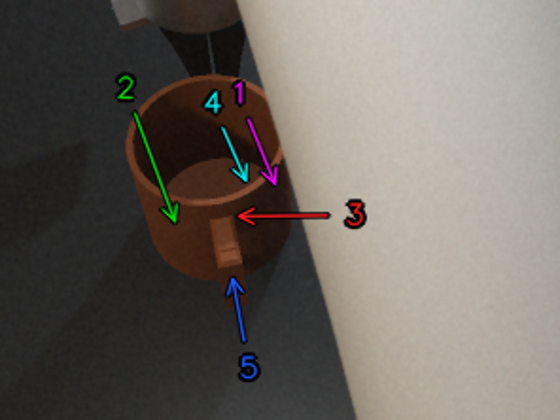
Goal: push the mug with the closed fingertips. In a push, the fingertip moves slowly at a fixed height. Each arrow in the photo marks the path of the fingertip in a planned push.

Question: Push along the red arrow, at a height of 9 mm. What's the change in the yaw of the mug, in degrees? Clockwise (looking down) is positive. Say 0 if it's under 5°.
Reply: 0
